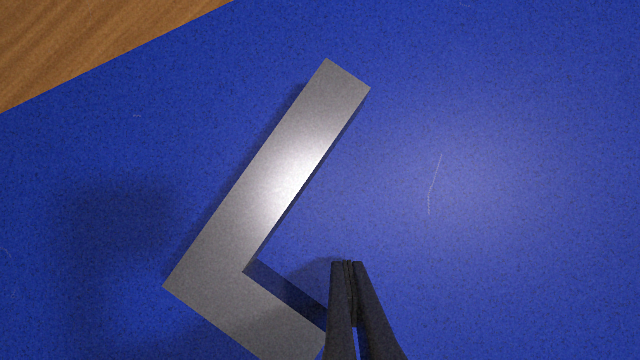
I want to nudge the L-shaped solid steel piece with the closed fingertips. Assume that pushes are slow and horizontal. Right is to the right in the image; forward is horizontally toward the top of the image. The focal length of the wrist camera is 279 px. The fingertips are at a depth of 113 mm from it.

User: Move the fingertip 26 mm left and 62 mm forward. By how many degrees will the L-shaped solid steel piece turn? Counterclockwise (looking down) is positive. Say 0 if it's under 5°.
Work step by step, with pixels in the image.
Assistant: The push goes from (346, 272) to (282, 122).
In the image, it goes mostly up.
The center of mass is at (274, 220).
The push's line passes right of the center of mass.
Pushing up, right of the center of mass, turns it counterclockwise.
Answer: 26

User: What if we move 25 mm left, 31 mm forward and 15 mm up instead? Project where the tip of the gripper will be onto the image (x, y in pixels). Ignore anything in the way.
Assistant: (279, 193)

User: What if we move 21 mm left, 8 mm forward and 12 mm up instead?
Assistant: (291, 258)

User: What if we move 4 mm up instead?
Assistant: (347, 275)
